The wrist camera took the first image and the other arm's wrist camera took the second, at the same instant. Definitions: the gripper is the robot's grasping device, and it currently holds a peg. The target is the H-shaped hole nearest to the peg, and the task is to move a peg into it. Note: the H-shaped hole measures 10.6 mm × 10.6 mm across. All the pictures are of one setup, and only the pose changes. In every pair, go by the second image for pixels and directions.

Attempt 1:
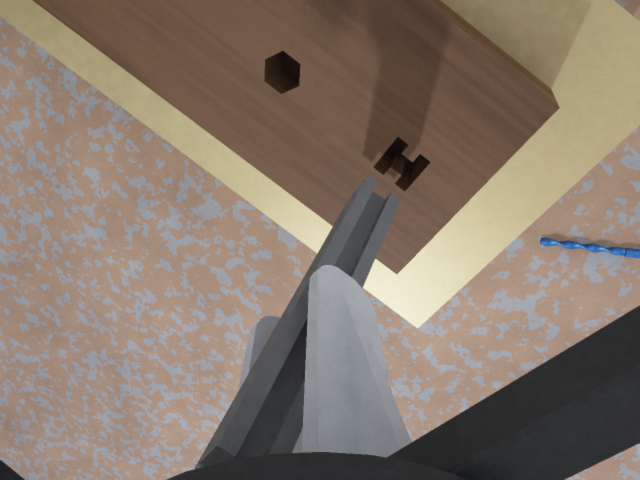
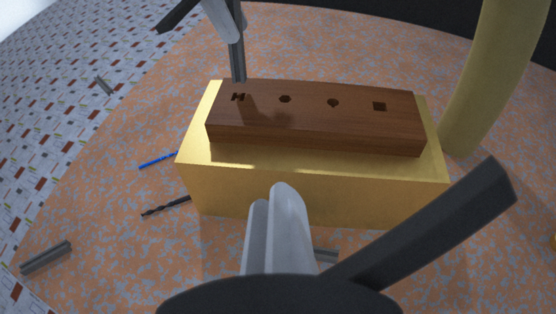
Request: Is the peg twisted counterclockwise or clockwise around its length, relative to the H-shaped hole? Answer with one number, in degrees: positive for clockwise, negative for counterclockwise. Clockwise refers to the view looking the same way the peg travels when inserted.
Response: -2
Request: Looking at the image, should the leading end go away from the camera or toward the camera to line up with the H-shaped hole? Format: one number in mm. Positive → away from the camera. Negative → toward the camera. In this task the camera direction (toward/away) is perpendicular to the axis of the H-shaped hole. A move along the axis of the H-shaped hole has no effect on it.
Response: -7.5
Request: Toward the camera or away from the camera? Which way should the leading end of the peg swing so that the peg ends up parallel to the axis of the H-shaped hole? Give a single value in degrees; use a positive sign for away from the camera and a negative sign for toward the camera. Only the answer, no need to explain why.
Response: 10
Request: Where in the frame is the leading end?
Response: [239, 80]
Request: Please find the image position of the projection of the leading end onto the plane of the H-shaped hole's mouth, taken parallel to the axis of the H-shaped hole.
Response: [241, 90]

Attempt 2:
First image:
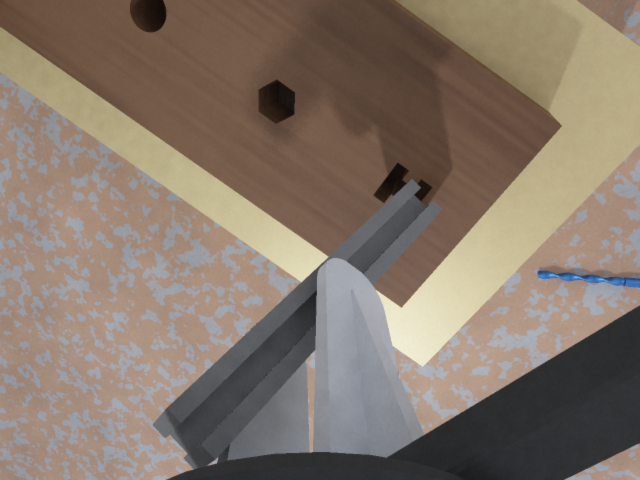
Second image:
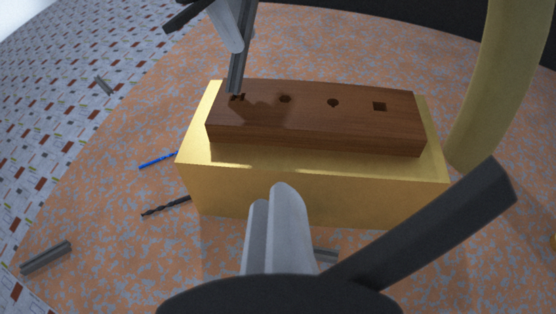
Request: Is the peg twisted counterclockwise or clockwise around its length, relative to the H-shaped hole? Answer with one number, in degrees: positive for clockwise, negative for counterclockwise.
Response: 5
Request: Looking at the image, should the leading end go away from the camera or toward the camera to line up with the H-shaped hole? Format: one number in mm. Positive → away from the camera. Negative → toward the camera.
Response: -0.9
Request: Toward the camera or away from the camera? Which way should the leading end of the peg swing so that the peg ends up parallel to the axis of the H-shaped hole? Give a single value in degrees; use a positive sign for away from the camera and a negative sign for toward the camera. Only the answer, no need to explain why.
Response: 18
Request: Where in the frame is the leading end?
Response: [232, 92]
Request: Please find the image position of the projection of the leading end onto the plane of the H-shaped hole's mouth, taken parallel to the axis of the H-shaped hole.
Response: [233, 96]
